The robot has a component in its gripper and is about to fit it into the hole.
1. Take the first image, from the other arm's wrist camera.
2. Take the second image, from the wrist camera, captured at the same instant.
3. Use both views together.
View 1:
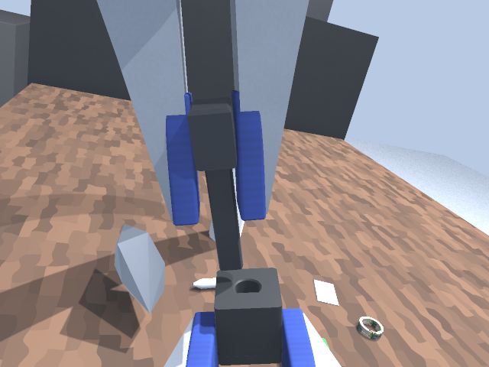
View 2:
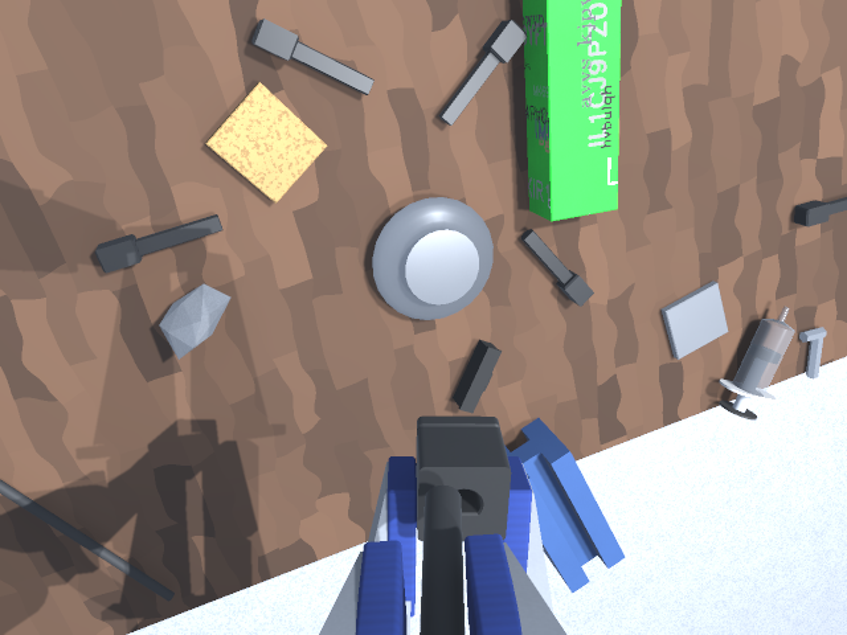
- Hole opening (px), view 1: (247, 287)
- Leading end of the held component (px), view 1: (231, 265)
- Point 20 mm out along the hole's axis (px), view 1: (245, 233)
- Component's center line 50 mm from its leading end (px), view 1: (212, 125)
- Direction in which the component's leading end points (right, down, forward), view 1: [0.08, 0.87, 0.49]
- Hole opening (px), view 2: (463, 505)
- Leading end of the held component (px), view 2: (443, 498)
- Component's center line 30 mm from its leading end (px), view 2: (442, 614)
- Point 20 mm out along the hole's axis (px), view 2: (471, 566)
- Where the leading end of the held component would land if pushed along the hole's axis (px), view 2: (441, 485)
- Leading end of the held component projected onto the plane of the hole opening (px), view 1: (231, 277)

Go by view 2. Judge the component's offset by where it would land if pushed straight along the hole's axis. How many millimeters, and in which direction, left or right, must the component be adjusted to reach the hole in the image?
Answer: 4 mm, right

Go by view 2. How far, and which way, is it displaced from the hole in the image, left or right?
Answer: 4 mm left

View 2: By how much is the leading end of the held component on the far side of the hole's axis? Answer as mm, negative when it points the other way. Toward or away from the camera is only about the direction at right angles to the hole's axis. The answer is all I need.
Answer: -6

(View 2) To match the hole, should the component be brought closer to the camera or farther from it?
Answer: Farther

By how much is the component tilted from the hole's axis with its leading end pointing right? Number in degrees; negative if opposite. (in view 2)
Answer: +4

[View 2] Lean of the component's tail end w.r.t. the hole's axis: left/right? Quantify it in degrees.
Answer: Left, 4°

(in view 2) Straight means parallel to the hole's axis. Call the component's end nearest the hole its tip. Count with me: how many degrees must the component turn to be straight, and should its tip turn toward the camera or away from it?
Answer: 6 degrees, away from the camera.

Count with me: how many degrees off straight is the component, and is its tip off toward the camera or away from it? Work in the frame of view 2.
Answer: 6 degrees, toward the camera.

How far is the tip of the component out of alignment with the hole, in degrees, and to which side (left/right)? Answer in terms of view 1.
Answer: 3 degrees, right

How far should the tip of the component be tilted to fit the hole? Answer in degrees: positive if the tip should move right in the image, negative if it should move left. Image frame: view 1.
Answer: -3°
